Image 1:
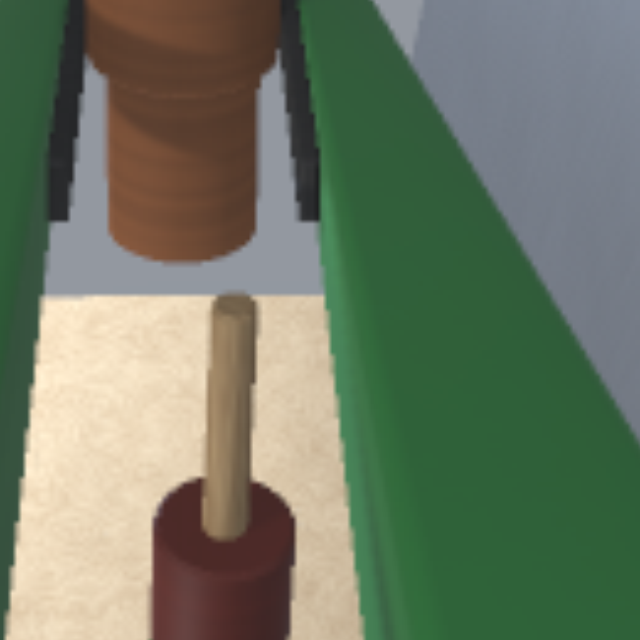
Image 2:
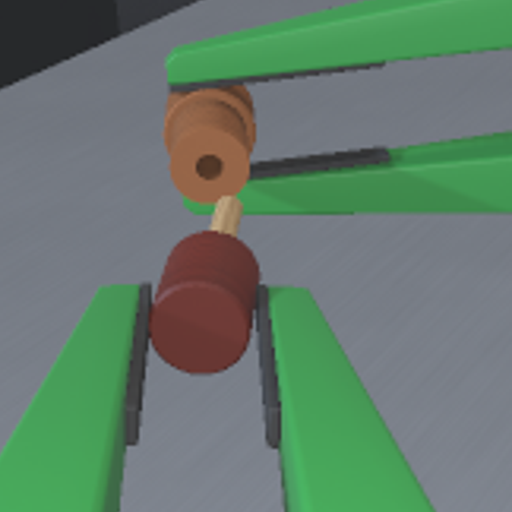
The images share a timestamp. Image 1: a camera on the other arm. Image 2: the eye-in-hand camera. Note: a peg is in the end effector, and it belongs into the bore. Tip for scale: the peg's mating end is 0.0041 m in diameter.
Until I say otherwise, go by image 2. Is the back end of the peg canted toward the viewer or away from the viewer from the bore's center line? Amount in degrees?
Toward, 1°
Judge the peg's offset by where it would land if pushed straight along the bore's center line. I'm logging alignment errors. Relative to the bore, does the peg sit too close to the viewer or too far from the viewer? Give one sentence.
It sits too far from the viewer.
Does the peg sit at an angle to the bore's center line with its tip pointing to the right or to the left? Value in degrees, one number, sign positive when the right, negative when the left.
+6
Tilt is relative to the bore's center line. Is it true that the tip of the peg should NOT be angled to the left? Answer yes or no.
no
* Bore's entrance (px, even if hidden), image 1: [182, 222]
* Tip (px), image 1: [234, 304]
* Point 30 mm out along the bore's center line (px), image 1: [180, 510]
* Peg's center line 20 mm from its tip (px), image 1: [226, 480]
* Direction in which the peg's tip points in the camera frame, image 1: [0.03, -0.88, -0.48]
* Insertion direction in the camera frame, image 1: [0.01, -0.92, -0.39]
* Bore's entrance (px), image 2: [209, 167]
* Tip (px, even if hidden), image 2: [229, 206]
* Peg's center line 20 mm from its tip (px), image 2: [216, 258]
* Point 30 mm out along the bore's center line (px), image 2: [209, 242]
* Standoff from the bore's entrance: 6.3 mm
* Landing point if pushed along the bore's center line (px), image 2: [229, 192]
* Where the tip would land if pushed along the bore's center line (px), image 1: [235, 239]
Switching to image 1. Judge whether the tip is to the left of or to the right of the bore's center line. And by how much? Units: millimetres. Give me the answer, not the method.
Right, 4.5 mm
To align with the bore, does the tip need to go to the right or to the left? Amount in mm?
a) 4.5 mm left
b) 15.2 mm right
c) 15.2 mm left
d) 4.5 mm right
a
